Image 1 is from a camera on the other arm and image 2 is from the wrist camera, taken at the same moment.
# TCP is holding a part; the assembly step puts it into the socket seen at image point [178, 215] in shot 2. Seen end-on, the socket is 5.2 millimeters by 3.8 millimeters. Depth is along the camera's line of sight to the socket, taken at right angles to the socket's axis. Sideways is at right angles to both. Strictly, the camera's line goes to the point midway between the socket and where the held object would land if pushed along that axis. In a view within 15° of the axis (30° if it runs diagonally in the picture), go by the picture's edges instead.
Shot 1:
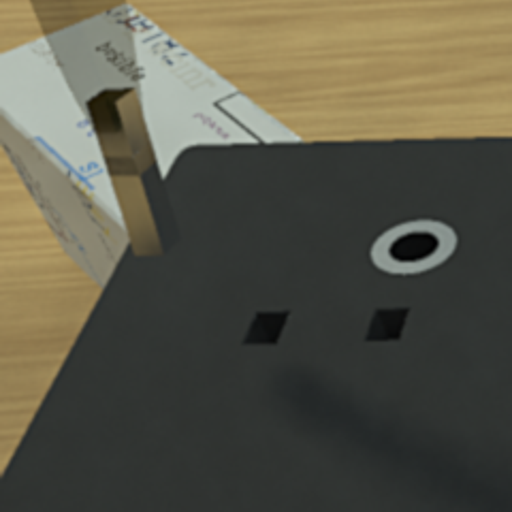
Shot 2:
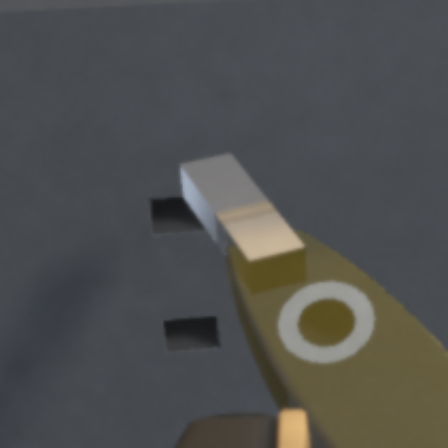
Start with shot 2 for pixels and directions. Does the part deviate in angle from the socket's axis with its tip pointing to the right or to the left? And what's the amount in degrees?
16° left
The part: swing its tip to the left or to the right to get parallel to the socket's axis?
right
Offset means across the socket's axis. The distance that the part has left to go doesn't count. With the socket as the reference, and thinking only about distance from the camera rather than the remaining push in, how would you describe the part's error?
Closer to the camera than the target
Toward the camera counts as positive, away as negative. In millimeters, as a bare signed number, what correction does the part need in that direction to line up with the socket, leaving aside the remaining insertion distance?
-9
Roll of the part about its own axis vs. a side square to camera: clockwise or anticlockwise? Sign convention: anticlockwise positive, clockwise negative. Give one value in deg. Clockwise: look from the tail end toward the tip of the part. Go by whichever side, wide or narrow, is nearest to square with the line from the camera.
-27
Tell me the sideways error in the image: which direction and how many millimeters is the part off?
Right, 3 mm
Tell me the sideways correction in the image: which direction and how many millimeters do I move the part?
Left, 3 mm
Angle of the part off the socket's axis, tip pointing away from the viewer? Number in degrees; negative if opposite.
-1
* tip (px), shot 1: (158, 248)
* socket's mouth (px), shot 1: (266, 327)
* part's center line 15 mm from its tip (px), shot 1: (116, 115)
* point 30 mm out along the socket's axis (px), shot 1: (155, 103)
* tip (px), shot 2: (206, 174)
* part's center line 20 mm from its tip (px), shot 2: (292, 288)
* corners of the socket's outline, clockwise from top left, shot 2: (148, 200), (204, 196), (208, 230), (153, 235)
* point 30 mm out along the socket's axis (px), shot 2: (192, 400)
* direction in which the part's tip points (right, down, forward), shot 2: [-0.44, -0.53, 0.72]
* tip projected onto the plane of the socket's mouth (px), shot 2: (201, 126)
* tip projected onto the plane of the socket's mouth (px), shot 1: (193, 313)
